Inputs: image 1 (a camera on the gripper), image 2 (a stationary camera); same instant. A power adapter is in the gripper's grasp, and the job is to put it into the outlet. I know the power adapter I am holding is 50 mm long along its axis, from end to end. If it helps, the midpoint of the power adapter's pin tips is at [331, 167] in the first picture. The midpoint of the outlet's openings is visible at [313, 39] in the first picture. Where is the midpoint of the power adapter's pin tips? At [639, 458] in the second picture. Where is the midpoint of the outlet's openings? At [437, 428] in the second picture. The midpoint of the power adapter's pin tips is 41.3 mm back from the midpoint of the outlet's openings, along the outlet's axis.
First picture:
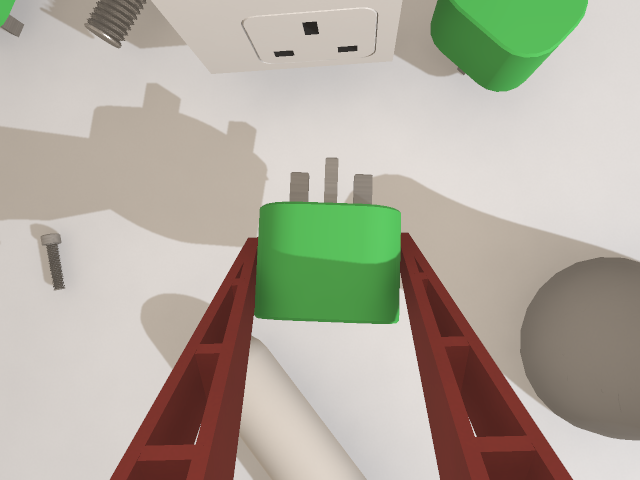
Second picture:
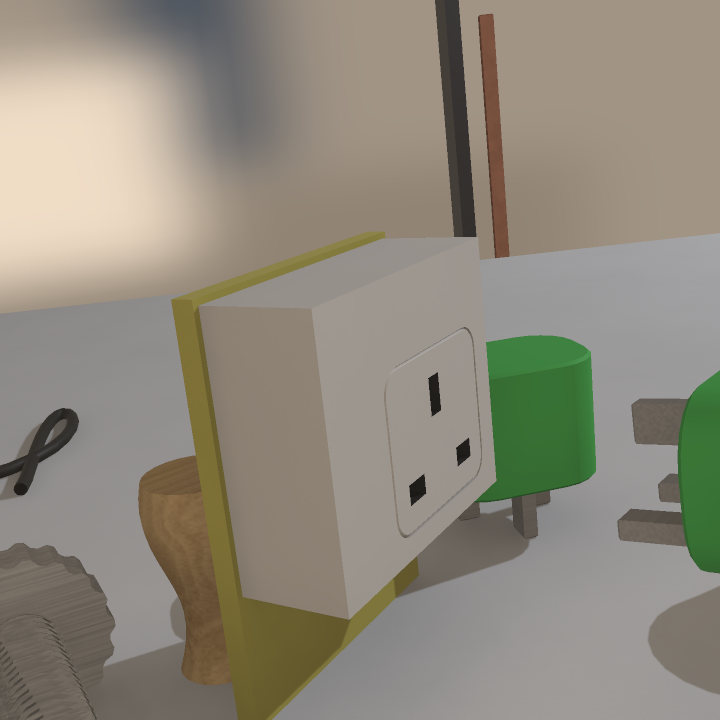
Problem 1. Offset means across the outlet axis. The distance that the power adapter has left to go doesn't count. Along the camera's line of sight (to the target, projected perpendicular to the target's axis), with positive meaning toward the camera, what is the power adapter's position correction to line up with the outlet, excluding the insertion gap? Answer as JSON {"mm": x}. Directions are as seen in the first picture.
{"mm": 3.9}
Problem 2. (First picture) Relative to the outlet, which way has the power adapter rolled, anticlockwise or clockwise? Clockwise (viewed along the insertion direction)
Clockwise
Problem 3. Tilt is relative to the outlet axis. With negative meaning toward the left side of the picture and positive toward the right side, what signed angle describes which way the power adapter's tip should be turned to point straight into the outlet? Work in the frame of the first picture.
-4°
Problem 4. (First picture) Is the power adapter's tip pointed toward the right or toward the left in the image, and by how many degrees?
Toward the right, 4°
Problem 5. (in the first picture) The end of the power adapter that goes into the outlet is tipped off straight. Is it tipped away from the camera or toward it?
away
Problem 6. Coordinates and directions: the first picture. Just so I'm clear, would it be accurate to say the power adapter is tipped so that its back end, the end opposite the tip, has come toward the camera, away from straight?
Yes
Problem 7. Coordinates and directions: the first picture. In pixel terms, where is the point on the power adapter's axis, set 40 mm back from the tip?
[327, 288]
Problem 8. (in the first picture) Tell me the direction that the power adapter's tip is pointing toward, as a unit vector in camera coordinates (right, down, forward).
[0.04, -0.99, 0.12]
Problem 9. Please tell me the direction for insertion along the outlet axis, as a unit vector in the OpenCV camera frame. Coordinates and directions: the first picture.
[-0.04, -1.00, 0.04]
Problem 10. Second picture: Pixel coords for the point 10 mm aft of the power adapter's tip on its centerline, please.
[690, 460]
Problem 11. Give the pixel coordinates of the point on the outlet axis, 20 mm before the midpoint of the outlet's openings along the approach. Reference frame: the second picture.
[526, 436]
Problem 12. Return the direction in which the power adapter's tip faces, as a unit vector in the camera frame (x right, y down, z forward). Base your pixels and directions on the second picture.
[-0.80, 0.02, 0.59]
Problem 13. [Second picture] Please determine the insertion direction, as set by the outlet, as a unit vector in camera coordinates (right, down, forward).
[-0.85, -0.05, 0.52]
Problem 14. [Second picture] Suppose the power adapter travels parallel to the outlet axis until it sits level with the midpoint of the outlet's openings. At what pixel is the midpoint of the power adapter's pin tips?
[448, 439]
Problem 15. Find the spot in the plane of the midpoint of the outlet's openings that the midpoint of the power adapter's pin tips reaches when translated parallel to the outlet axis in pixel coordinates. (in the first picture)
[326, 43]
